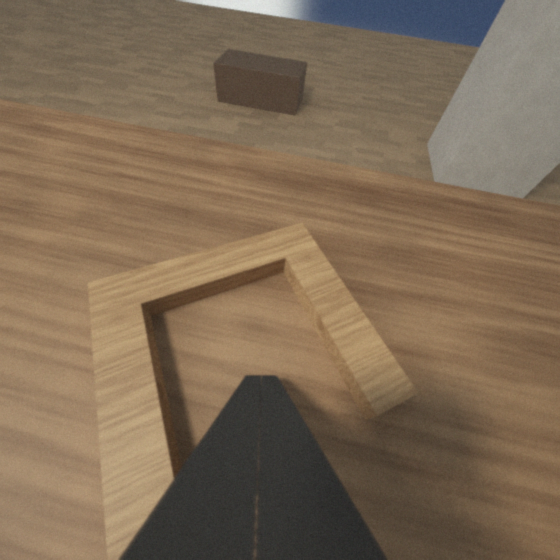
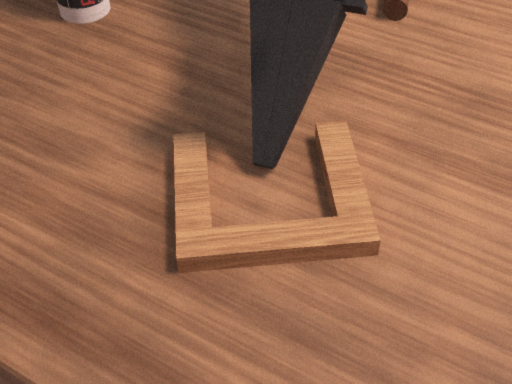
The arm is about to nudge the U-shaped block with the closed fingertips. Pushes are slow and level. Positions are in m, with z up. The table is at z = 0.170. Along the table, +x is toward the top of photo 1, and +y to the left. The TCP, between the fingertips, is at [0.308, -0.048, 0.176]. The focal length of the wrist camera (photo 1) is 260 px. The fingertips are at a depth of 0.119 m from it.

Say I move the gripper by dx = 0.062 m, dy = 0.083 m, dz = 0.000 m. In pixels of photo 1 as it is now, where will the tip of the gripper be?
[119, 268]

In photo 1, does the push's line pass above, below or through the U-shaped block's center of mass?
Below it

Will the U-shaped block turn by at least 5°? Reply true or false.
true
